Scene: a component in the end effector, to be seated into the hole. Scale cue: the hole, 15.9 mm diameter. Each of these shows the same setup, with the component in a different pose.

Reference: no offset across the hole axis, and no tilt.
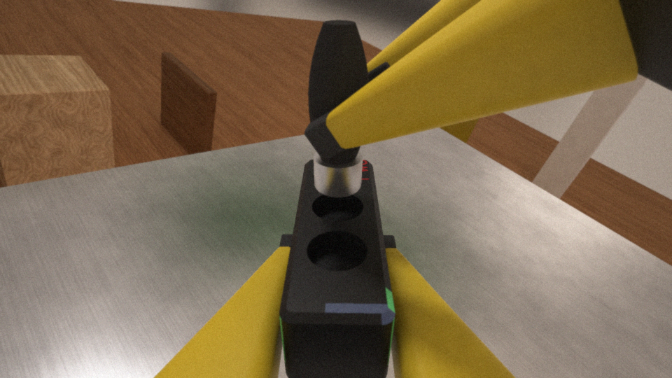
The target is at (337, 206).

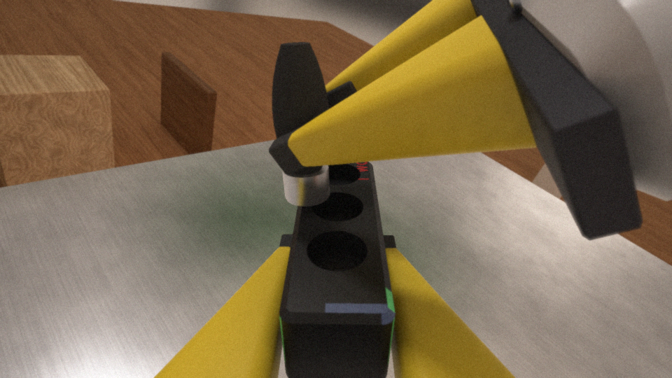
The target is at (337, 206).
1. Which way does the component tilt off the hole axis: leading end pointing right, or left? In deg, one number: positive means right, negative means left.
2
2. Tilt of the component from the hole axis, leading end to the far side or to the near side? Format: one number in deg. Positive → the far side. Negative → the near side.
-6
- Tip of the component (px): (307, 196)
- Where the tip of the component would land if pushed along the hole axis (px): (307, 200)

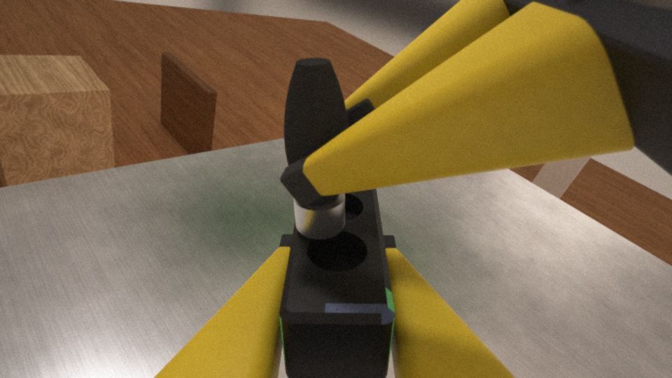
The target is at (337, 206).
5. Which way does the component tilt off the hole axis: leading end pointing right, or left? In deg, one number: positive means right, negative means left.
1
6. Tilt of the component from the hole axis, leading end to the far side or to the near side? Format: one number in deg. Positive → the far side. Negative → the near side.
0
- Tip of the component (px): (320, 224)
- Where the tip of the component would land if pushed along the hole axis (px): (320, 227)

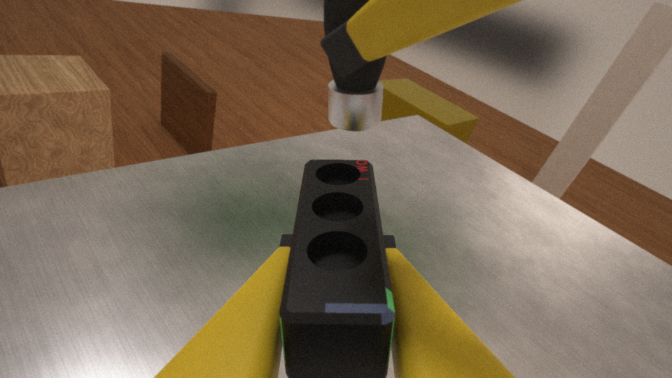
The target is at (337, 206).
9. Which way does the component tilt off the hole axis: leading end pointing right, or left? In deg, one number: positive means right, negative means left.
0
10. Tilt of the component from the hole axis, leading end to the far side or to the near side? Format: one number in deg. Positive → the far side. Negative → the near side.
2
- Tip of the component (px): (354, 120)
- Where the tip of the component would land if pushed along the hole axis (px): (351, 207)

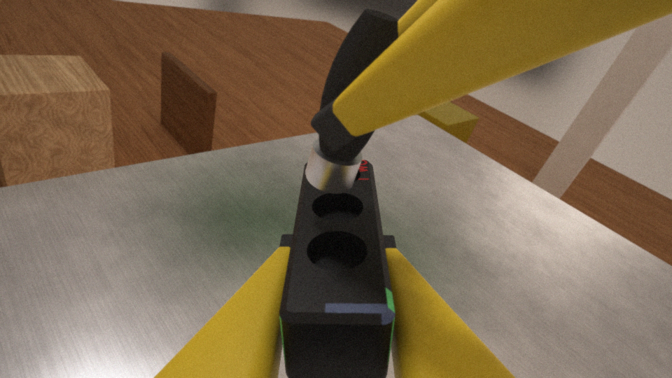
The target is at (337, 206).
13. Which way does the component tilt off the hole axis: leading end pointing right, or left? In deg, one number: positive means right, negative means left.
-15
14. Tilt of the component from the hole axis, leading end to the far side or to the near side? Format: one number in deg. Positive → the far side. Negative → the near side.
4
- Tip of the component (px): (328, 178)
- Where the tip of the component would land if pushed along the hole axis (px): (328, 212)

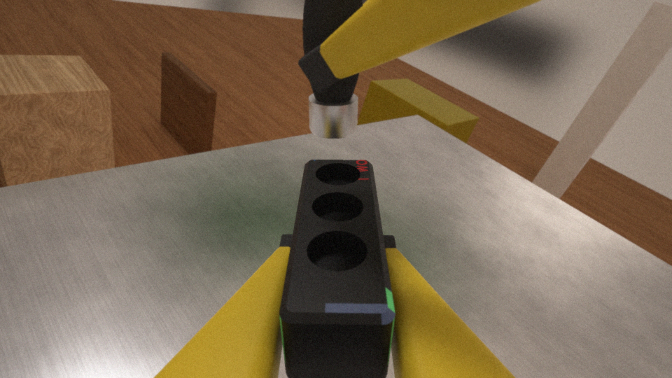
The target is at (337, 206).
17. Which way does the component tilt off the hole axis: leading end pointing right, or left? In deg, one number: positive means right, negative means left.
0
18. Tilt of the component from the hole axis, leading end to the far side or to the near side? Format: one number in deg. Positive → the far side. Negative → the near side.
0
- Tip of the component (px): (333, 129)
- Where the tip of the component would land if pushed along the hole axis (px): (333, 192)

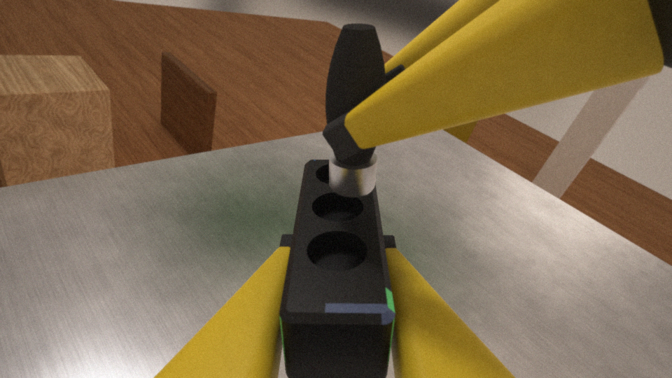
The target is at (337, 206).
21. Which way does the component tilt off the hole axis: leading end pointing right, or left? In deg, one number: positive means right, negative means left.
-1
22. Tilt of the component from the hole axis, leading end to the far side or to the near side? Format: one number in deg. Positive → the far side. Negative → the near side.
3
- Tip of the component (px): (351, 184)
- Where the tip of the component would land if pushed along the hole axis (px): (351, 202)

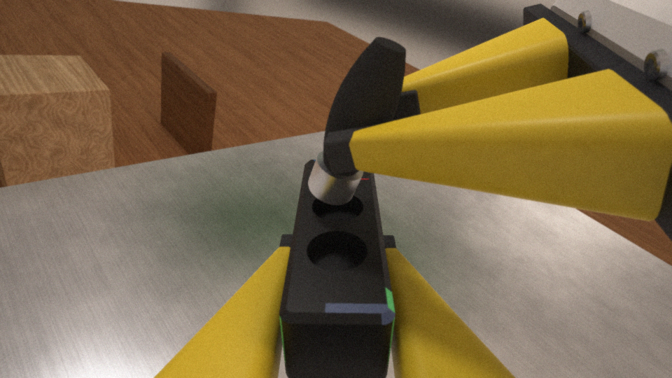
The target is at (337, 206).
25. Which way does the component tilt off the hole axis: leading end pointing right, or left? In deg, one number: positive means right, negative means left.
-18
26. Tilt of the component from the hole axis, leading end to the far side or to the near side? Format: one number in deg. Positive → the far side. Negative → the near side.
7
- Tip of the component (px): (330, 189)
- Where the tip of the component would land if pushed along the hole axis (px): (330, 207)
